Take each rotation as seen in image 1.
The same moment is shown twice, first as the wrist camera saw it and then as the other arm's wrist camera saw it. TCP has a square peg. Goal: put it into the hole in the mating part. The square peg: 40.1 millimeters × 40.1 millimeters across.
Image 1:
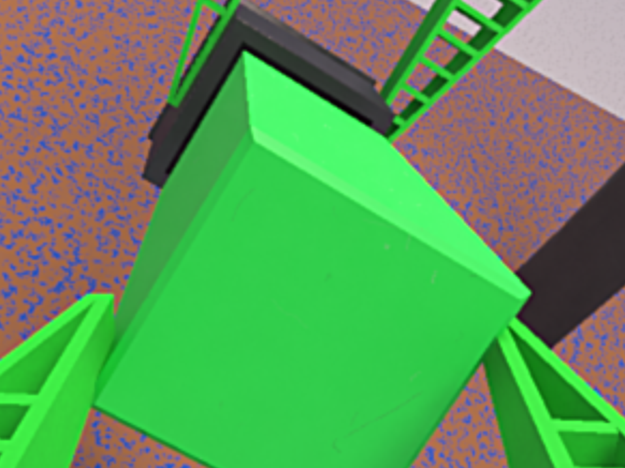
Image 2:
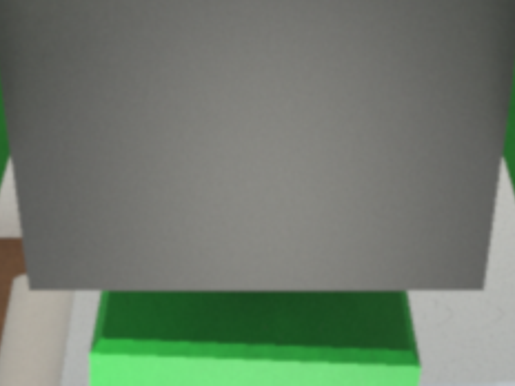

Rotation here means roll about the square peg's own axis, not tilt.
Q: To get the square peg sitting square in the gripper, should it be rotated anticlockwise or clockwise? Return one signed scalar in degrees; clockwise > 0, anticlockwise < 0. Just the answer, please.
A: -29
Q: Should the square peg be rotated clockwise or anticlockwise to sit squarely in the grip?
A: anticlockwise
